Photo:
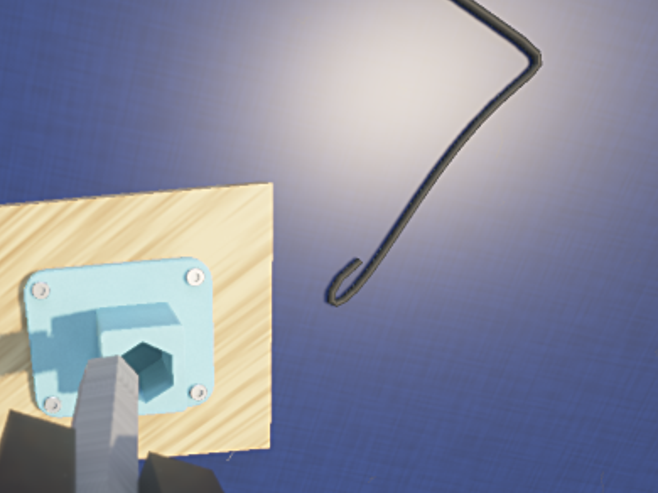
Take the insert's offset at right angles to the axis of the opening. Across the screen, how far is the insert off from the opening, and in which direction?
9.9 mm to the left
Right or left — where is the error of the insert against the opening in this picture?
Left
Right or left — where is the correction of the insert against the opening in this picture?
Right
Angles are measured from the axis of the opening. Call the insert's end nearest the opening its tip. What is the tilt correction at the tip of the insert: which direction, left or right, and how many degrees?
Left, 6°
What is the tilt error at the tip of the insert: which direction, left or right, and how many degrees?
Right, 6°
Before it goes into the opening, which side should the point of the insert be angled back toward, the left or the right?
It should be angled back toward the left.
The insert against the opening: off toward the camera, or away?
toward the camera
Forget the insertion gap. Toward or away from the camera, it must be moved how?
Away from the camera
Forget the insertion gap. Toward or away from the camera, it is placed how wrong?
Too much toward the camera
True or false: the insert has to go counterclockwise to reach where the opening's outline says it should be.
True.
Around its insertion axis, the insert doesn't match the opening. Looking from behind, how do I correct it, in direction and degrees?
Counter-clockwise by 23°
